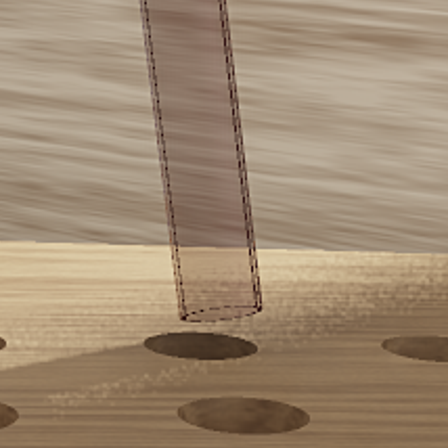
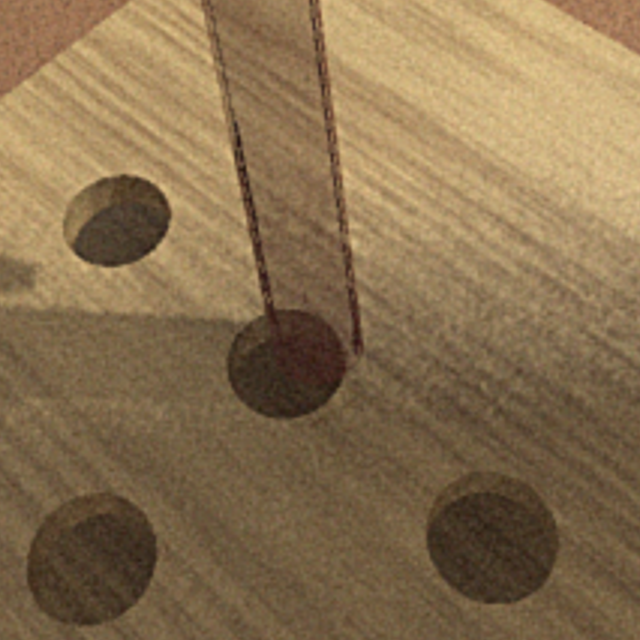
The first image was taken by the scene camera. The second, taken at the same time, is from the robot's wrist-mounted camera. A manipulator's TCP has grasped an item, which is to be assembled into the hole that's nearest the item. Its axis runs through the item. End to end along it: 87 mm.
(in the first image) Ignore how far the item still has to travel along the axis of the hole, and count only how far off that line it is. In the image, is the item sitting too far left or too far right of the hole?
Right
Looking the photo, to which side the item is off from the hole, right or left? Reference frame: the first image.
Right
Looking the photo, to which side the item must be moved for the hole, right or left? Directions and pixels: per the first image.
Left
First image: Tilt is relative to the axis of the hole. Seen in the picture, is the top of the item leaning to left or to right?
left
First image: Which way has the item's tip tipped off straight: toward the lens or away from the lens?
Toward the lens, by 4°.
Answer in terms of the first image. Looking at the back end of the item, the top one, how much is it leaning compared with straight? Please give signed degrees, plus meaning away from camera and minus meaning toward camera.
+4°
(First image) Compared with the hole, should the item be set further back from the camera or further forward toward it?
Further forward
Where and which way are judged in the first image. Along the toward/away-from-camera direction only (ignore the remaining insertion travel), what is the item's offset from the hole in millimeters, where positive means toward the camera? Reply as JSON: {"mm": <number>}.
{"mm": -3.4}
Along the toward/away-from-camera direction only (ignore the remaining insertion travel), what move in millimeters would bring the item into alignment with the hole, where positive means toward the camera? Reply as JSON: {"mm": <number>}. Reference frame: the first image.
{"mm": 3.4}
